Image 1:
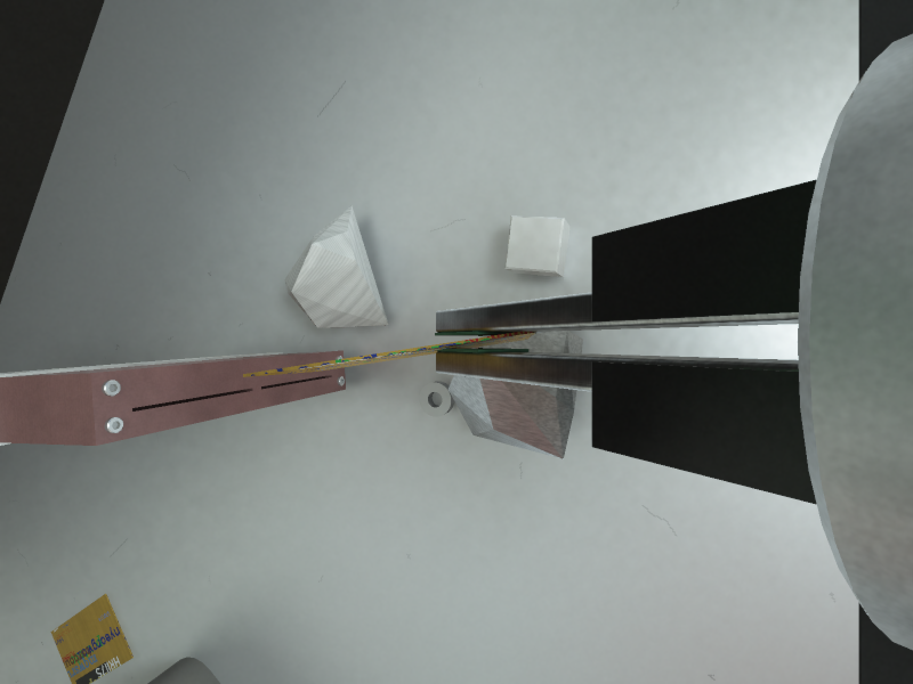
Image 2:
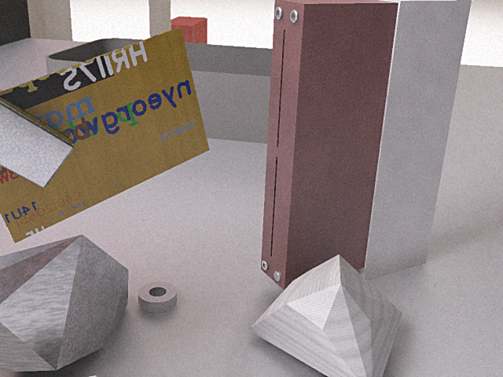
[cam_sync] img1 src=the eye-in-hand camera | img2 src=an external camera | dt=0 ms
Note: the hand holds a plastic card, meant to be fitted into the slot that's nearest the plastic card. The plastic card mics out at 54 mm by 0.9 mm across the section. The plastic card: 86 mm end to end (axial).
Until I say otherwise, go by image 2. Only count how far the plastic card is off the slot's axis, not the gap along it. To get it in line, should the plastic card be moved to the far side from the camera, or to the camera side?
To the far side from the camera, 10 mm.

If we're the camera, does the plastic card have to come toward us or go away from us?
away from us

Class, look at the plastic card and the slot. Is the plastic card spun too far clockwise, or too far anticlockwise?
clockwise

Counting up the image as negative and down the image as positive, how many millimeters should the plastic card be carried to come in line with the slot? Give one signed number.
+3 mm

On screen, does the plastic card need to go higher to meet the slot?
No

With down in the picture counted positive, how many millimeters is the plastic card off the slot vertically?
-3 mm

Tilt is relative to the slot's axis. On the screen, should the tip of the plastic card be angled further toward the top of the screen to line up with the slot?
No
